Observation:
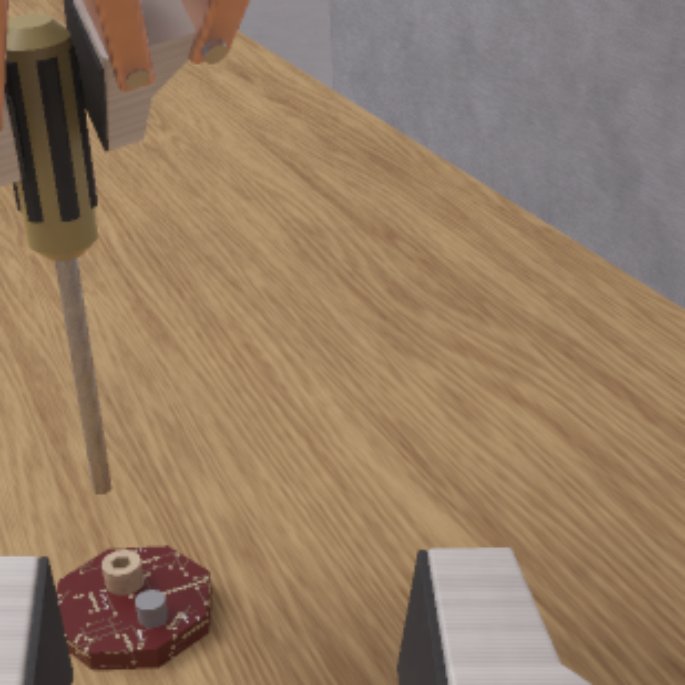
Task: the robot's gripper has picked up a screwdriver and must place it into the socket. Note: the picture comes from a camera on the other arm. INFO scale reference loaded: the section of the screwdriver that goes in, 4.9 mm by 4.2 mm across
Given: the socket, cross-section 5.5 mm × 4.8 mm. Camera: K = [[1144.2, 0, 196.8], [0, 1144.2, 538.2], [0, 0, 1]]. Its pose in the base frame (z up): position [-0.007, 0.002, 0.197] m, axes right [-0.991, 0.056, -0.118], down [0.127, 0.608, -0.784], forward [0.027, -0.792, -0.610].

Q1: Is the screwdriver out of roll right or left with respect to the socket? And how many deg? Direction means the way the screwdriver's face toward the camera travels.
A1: Hard to tell from this view: probably between 39° left and 6° right. I'd look again from closer, or from another side.

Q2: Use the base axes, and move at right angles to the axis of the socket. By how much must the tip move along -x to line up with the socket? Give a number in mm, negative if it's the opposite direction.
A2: 0.9

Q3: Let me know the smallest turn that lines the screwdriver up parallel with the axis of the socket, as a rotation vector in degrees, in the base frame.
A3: [2, 2, 0]

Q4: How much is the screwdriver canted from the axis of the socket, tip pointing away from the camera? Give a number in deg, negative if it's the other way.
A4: 2

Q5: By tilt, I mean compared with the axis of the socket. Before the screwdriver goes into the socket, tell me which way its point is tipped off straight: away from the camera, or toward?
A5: Away

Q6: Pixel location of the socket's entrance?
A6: (121, 562)

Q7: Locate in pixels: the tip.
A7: (102, 490)

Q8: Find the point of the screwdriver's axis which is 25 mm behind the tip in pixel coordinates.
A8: (89, 405)

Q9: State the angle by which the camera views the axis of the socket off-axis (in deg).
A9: 52

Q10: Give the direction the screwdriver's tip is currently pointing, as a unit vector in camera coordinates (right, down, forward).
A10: [0.07, 0.77, 0.64]

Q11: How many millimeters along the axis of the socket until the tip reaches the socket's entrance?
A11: 23.4 mm

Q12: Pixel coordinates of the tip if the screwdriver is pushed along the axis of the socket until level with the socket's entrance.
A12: (117, 562)

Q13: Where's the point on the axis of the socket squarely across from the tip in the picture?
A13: (106, 489)
